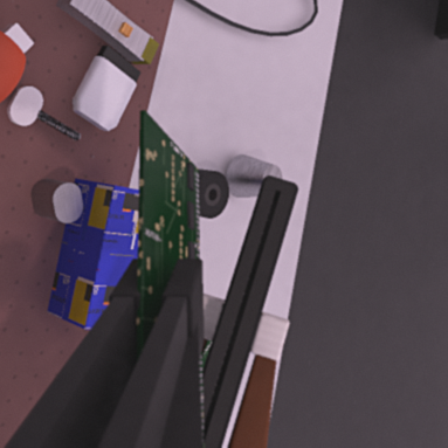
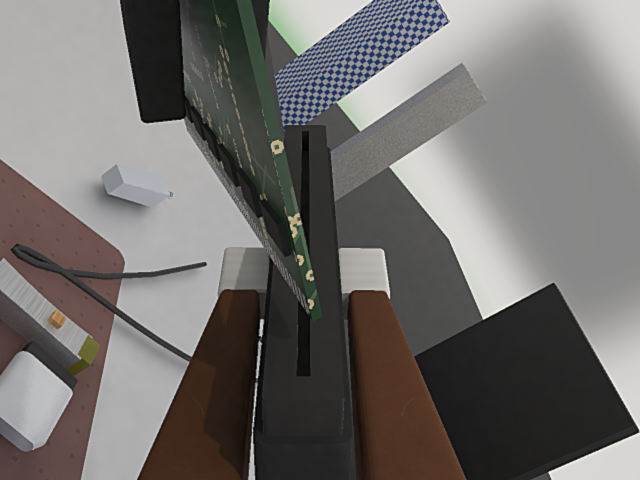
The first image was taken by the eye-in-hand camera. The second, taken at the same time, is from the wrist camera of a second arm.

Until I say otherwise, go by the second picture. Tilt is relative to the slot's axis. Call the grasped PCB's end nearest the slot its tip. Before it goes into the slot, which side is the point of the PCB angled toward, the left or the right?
It's angled toward the right.
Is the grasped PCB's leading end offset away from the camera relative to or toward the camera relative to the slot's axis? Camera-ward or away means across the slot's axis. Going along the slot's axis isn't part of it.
away
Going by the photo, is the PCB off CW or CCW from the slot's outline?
It's off 20° CCW.
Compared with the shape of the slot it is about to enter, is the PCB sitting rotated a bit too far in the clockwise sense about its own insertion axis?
No
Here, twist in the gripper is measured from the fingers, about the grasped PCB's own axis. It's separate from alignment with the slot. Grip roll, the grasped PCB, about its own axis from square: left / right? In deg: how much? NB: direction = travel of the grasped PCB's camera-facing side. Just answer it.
3° right
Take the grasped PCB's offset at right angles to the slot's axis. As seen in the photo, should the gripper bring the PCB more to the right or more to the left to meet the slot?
It should bring it more to the right.
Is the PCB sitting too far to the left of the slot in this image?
Yes
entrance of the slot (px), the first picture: [238, 322]
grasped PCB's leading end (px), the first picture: [199, 304]
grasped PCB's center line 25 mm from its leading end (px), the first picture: [177, 297]
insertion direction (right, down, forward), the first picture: [-0.05, 0.26, 0.96]
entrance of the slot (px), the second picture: [304, 214]
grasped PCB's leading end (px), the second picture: [234, 196]
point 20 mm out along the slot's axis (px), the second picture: [305, 124]
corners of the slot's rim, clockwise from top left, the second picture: [301, 133], [309, 133], [310, 366], [296, 366]
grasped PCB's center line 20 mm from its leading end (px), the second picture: [209, 106]
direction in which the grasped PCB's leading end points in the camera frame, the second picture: [0.18, 0.84, 0.51]
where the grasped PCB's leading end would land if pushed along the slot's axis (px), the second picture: [235, 210]
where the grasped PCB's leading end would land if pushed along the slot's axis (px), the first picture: [199, 304]
